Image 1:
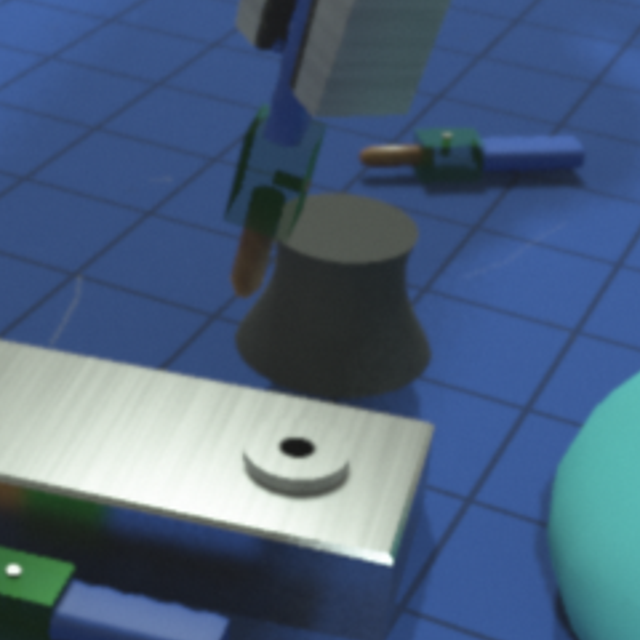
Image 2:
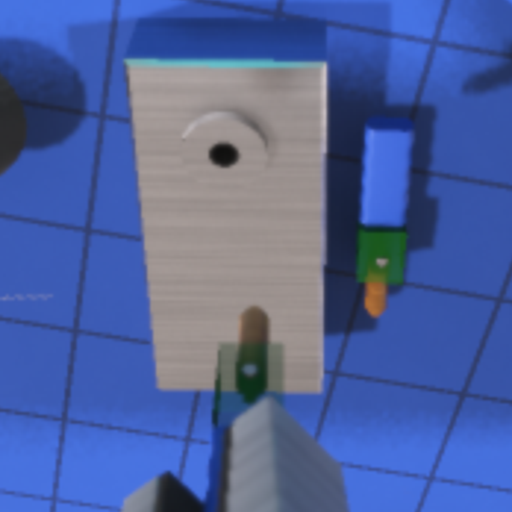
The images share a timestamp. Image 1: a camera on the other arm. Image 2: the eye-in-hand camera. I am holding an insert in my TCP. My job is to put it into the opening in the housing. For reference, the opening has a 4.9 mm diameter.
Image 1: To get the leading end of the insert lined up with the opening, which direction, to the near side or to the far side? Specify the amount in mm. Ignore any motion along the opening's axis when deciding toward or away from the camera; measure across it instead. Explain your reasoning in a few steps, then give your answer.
Image 1: tip at [243, 293], opening at [297, 447]
Image 2: tip at [254, 311], opening at [224, 155]
Let g be the gap along the axis, d the offset away from image 1's camera, and s the offset to the right in image 1
s ≈ -8.7 mm
In image 1 it looks 18.9 mm out along the axis: 0.82 g + 0.57 d + 0.01 s = 18.9
In image 2 it looks 7.8 mm across the axis (right is positive): -0.94 d - 0.35 s = 7.8
Solving: g = 26.7 mm, d = -5.1 mm
Answer: Far side, 5.1 mm
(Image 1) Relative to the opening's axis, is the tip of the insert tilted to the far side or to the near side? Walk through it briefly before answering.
If it were straight, the insert would be seen about 60° from end-on
It's seen about 56° from end-on
Its back end leans 60 - 56 = 4° to the near side, so its tip points to the far side
Answer: Far side
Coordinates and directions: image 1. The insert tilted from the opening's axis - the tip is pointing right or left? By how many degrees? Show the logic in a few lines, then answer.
Tip at [243, 293]
20 mm back along its center line: [278, 160]
If it were straight, that would be at [252, 150]
The difference has a component of 26.6 px right
At about 8.24 px/mm, that's 26.6 / 8.24 = 3.2 mm
Its back end leans asin(3.2 / 20) = 9° that way, so its tip points left
Answer: Left, 9°
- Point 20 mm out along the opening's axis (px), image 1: [308, 322]
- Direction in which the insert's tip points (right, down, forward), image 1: [-0.20, 0.81, 0.56]
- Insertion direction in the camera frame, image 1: [-0.05, 0.87, 0.50]
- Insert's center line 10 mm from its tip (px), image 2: [252, 358]
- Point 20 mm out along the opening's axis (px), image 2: [211, 239]
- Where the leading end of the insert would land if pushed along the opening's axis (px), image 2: [264, 191]
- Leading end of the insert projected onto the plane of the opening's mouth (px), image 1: [231, 463]
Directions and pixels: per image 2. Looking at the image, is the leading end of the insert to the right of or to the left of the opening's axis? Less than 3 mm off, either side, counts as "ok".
Right
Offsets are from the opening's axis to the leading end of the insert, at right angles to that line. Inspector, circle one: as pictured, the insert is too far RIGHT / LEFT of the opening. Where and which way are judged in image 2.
Right
